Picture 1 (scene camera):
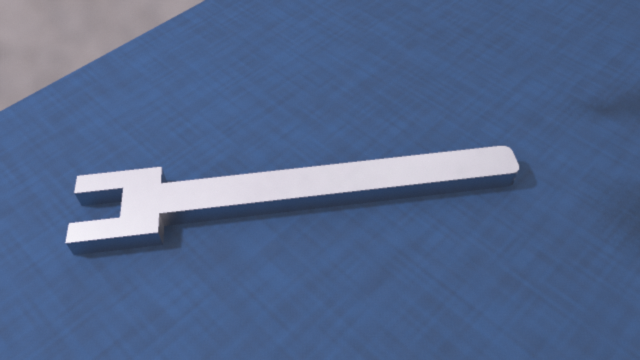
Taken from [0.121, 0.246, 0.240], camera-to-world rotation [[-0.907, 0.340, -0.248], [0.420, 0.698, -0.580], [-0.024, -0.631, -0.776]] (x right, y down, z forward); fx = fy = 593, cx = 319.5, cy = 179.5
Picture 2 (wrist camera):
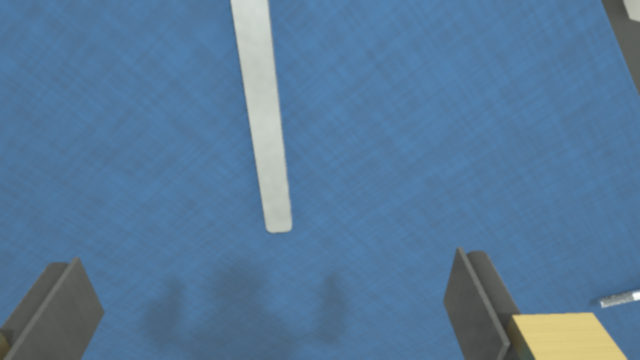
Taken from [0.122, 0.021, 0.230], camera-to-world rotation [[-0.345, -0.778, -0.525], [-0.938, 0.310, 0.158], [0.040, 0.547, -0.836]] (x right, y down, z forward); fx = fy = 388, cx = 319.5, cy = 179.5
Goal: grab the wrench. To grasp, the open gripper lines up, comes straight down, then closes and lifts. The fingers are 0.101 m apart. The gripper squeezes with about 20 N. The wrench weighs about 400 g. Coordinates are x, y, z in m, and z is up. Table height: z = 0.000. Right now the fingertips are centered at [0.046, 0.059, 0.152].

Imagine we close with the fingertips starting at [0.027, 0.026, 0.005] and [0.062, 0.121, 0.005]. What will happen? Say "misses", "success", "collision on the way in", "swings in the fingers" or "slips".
success
